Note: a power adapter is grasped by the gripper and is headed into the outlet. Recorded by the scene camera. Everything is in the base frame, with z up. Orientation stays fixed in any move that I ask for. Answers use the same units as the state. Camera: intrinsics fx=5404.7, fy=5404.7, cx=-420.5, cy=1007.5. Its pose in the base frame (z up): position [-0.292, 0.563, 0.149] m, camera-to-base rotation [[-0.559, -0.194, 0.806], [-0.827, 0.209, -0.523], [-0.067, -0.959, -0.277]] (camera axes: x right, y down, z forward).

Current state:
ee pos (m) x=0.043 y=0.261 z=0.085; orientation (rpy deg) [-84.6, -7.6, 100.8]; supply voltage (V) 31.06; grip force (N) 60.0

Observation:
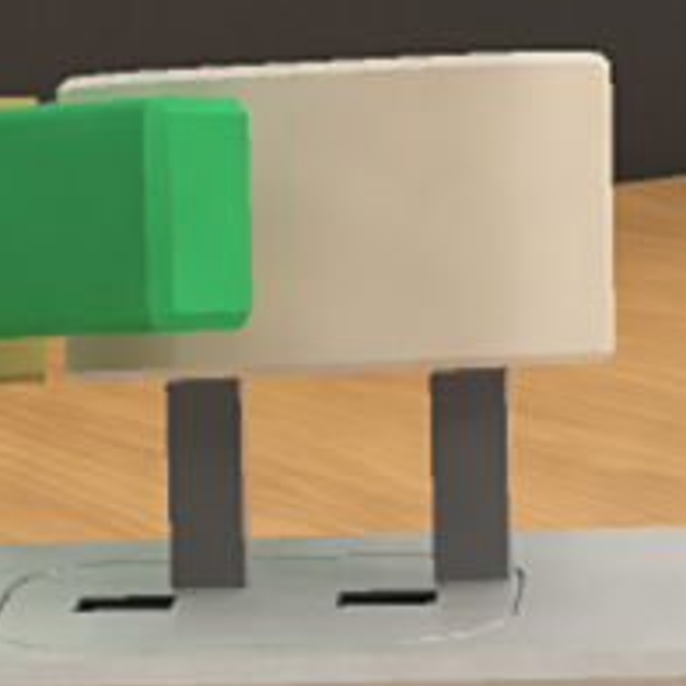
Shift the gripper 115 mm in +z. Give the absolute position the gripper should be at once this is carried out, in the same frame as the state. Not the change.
x=0.043 y=0.261 z=0.200
